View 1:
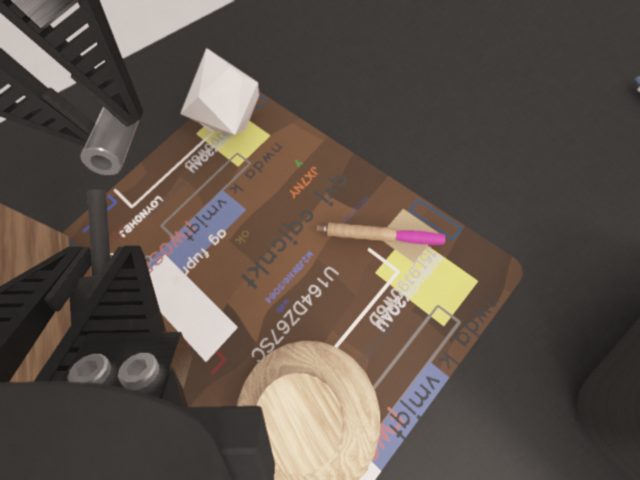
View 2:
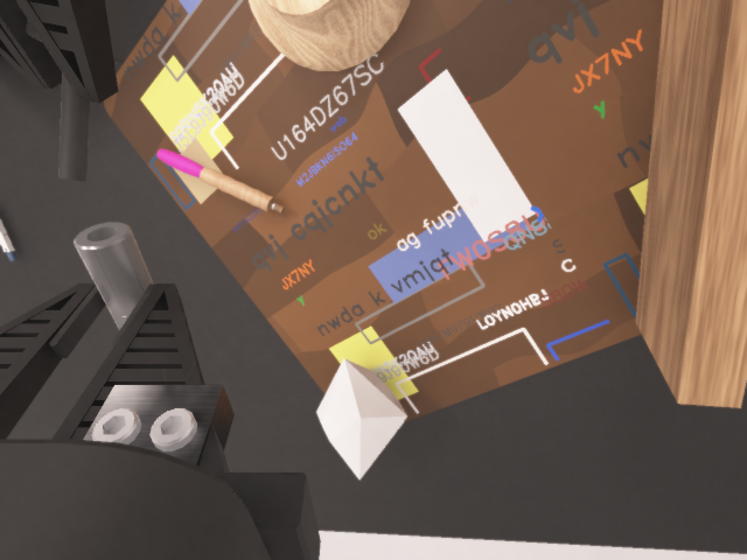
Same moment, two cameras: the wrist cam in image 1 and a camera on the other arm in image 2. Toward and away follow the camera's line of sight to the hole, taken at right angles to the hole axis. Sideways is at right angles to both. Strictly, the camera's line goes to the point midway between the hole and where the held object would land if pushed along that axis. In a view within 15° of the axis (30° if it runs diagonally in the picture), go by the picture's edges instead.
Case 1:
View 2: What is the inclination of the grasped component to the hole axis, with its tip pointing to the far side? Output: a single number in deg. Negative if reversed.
-17

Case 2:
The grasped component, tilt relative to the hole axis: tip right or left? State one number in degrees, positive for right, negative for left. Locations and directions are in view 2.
-24

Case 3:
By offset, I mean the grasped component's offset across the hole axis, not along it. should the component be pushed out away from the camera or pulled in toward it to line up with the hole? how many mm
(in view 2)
pulled in toward the camera, 1.7 mm
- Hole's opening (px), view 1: (101, 162)
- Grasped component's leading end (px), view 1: (96, 191)
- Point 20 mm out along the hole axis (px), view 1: (76, 220)
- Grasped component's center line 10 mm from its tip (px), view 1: (99, 230)
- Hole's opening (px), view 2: (102, 233)
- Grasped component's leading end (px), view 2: (72, 179)
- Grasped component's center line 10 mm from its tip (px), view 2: (75, 121)
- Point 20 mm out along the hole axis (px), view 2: (52, 128)
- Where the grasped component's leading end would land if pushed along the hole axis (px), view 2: (97, 231)
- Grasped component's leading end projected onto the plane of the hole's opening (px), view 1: (108, 163)
